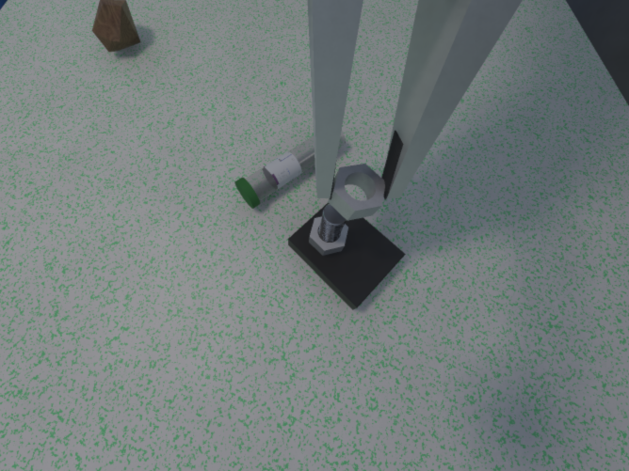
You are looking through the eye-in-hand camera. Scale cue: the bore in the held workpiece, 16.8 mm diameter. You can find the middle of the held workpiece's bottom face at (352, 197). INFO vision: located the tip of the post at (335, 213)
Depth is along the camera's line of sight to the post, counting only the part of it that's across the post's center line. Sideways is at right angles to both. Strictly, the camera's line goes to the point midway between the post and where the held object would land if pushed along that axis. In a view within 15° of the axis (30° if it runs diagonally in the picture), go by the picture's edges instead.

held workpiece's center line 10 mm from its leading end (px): (358, 189)
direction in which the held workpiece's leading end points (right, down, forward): [-0.11, 0.40, 0.91]
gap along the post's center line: 19 mm
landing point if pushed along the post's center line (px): (346, 211)
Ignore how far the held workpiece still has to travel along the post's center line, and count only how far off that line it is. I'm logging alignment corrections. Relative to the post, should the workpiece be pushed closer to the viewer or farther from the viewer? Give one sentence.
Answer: It should be pushed closer to the viewer.
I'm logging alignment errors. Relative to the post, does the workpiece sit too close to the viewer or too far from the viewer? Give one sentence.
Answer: It sits too far from the viewer.
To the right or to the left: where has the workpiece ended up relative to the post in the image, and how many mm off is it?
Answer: To the right, 6 mm
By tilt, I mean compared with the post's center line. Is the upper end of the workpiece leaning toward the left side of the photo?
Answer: No
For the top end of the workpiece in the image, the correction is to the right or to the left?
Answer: left
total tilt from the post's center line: 7 deg
